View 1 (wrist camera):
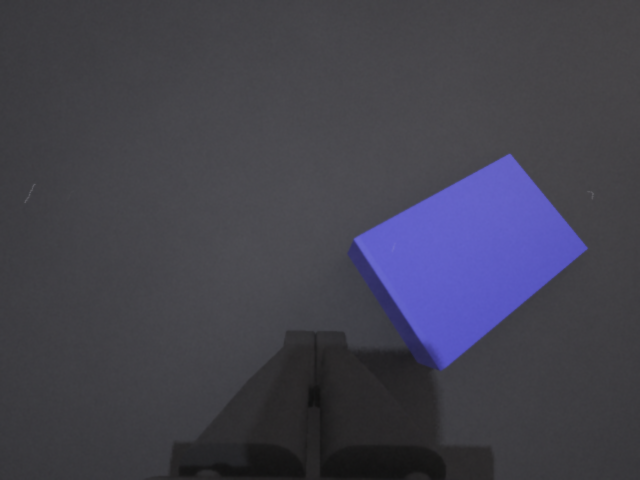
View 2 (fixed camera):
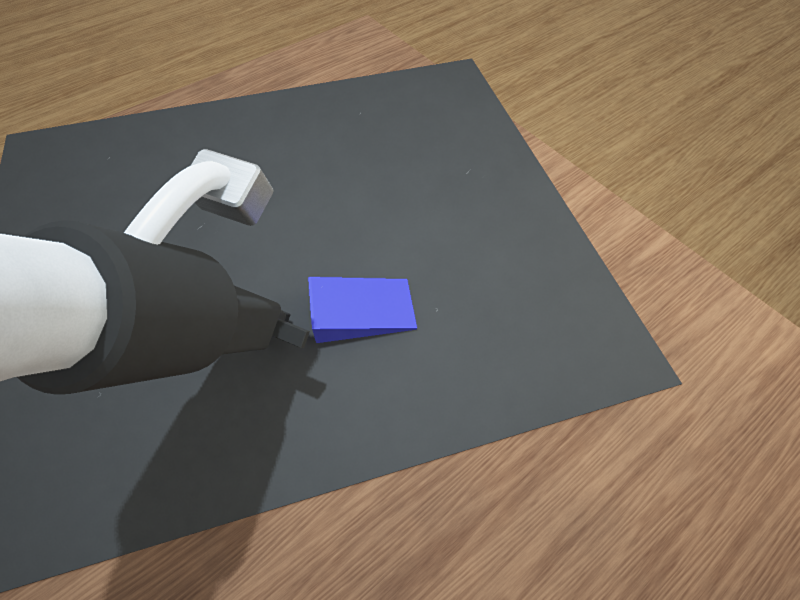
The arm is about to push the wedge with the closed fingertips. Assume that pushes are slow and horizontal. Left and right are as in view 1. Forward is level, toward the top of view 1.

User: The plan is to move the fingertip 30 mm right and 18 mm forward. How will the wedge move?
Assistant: It slides along with almost no turn.

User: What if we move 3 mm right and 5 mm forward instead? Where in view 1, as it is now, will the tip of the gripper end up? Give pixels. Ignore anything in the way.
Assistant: [323, 323]
